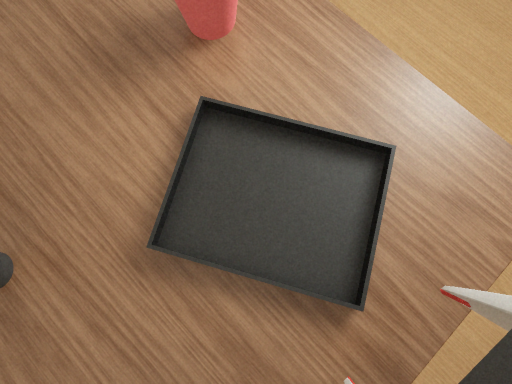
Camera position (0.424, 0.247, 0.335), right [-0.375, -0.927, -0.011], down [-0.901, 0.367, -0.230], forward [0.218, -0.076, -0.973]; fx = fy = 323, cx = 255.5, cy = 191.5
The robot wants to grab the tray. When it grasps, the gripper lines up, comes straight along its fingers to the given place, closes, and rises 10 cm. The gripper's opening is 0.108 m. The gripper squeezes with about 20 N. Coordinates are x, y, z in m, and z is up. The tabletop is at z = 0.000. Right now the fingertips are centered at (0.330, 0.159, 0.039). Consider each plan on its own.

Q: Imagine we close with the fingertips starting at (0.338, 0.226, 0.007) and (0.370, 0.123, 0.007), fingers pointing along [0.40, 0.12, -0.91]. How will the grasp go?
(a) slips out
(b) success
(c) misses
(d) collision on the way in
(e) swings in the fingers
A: a

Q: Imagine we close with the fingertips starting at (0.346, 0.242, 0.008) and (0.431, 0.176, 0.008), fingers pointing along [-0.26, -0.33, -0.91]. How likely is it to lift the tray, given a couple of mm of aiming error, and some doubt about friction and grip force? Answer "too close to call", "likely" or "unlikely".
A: likely

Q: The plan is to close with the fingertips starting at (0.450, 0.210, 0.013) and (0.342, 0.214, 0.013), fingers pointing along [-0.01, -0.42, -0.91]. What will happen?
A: It swings in the fingers, since they grip too far from its center of mass.
